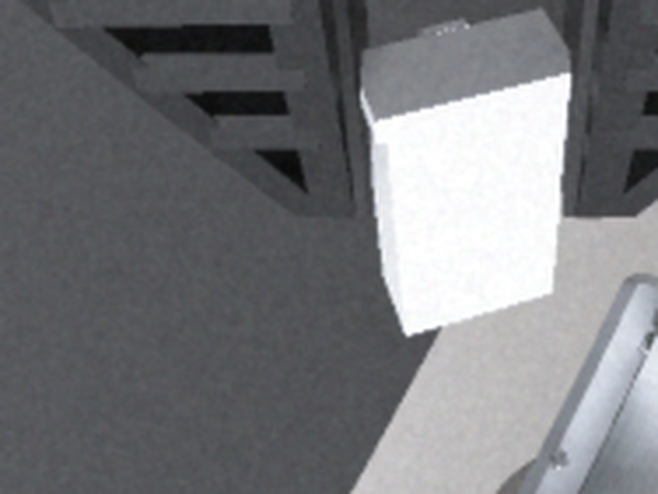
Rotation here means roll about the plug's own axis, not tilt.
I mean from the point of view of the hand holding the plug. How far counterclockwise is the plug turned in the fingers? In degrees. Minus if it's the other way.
19
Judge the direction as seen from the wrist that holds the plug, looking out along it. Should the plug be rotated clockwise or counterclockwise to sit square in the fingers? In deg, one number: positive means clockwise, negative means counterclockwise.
19
